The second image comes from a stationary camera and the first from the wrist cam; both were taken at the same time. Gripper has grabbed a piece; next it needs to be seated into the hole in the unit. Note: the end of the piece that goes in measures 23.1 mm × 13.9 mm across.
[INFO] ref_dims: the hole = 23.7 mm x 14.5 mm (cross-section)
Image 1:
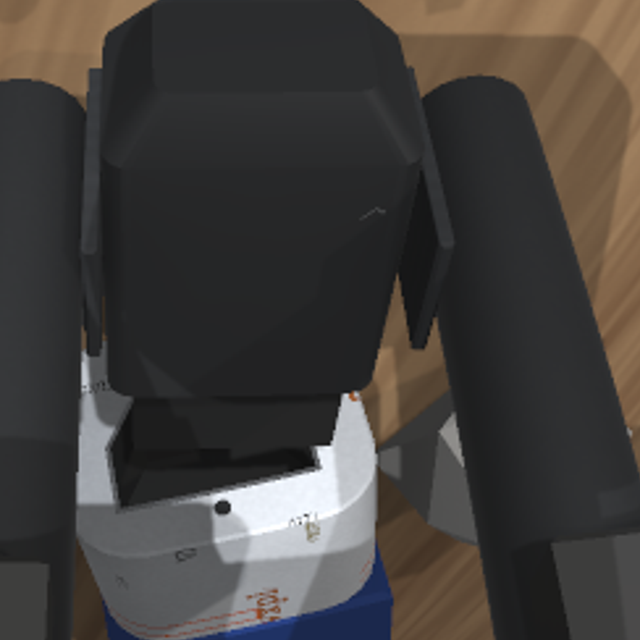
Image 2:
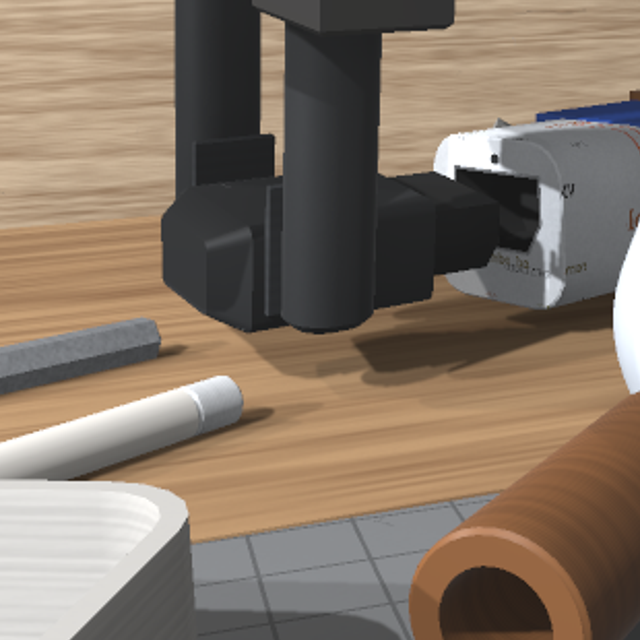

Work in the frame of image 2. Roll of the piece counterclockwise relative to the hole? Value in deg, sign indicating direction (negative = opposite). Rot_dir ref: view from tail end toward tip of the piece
-9

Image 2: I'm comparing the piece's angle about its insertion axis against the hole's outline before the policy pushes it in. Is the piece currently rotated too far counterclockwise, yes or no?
No.

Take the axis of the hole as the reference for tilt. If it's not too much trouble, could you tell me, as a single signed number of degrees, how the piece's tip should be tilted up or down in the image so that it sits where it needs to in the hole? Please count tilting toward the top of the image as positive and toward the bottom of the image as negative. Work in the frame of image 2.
+2°

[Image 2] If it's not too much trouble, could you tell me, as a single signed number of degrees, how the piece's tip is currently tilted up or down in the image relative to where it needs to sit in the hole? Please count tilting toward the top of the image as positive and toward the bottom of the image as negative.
-2°

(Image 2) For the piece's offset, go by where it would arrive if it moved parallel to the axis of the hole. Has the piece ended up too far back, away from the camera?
Yes

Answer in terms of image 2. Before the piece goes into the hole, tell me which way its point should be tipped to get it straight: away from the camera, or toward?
Away

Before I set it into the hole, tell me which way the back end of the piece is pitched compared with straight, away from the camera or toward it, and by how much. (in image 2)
Away from the camera by 8°

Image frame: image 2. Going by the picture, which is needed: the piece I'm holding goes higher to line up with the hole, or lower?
higher

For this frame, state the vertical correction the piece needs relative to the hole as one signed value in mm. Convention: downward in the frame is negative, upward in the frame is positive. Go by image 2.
+0.8 mm
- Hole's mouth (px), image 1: (207,438)
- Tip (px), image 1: (230,400)
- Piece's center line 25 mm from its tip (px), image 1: (242,272)
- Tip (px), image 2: (466,220)
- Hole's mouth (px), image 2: (497,210)
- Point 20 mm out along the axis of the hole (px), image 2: (416,226)
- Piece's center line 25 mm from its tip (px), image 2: (350,238)
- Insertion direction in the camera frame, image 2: [0.69, -0.13, 0.71]
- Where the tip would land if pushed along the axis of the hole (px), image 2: (485,216)
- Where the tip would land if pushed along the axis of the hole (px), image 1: (233,421)
